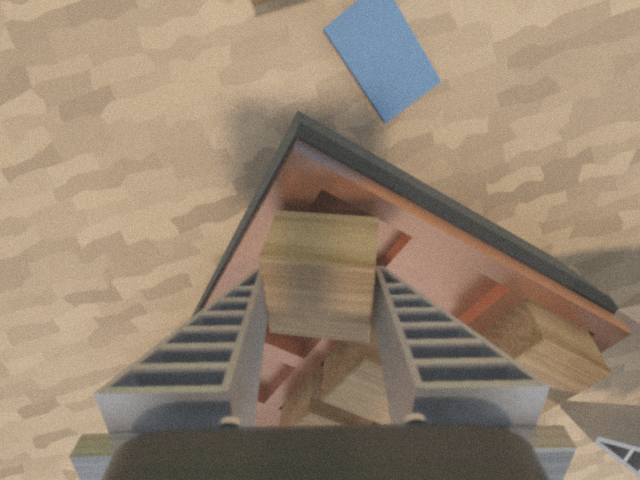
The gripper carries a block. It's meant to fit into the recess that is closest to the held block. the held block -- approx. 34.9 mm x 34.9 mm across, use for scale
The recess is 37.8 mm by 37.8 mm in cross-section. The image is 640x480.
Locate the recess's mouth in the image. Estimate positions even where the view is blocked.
(340, 249)
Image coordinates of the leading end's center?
(328, 251)
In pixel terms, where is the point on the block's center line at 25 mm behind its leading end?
(317, 302)
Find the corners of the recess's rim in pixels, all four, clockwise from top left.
(321, 188), (412, 237), (356, 300), (274, 261)
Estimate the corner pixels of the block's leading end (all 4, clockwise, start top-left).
(279, 211), (376, 217), (371, 287), (287, 279)
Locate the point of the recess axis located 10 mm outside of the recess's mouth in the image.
(339, 267)
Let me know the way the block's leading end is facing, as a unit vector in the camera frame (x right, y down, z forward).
[0.15, -0.64, 0.76]
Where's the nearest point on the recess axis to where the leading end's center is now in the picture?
(340, 255)
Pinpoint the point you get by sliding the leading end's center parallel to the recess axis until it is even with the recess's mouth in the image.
(328, 245)
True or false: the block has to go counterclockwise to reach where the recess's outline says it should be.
False.
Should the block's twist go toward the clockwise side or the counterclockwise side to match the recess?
clockwise
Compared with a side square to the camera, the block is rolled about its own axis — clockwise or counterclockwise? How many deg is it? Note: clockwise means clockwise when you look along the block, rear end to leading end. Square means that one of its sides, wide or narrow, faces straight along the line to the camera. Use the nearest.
Counterclockwise, 9 deg
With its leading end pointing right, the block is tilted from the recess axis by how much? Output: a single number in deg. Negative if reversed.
4
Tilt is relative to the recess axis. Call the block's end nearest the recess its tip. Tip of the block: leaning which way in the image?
Right
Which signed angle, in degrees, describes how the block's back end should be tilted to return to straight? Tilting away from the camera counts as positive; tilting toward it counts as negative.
-3°
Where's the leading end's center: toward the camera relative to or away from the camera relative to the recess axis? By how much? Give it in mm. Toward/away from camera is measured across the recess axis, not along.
Toward, 1.6 mm
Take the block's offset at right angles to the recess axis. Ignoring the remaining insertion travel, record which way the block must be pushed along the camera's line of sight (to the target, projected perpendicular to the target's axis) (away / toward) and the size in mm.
Away, 1.6 mm
